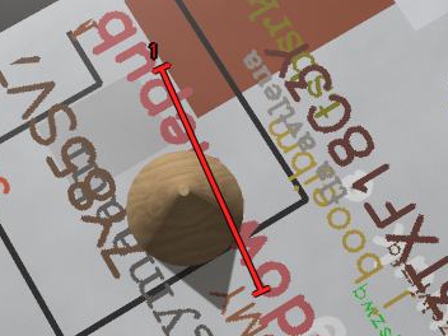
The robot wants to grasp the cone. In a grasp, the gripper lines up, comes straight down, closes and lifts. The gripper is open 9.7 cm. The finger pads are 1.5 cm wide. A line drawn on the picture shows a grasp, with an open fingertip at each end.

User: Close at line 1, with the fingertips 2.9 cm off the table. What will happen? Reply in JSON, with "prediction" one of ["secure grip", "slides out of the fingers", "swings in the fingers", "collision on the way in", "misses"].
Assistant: {"prediction": "slides out of the fingers"}
